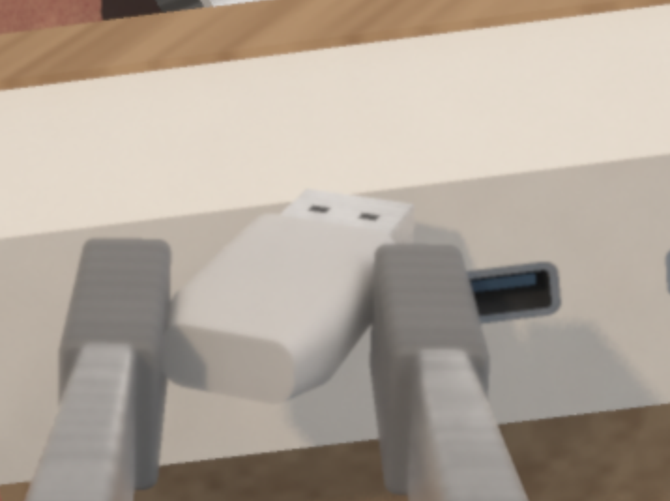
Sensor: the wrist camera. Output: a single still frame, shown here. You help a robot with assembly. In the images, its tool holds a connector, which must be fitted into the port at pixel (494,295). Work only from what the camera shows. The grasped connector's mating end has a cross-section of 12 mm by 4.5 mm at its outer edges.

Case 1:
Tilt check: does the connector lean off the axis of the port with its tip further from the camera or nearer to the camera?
Further

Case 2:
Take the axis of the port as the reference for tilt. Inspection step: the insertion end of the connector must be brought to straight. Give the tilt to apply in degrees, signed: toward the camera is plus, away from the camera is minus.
16°

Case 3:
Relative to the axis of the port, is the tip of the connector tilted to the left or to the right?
Right

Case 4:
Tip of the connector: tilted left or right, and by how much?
Right by 18°

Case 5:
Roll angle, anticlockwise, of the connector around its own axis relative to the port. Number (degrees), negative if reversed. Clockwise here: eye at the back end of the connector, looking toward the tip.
-8

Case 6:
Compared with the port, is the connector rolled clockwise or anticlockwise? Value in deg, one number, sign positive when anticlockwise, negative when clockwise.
-8

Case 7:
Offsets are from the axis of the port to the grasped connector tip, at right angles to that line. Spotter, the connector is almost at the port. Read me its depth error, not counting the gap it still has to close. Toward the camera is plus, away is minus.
+17.6 mm

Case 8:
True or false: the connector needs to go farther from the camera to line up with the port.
True

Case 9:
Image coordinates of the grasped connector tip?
x=359, y=216

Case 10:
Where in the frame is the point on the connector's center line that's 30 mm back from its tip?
x=261, y=324

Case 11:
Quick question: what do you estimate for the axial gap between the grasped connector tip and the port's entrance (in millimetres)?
7.2 mm

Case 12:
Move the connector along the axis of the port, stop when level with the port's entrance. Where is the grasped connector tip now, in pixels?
x=355, y=180
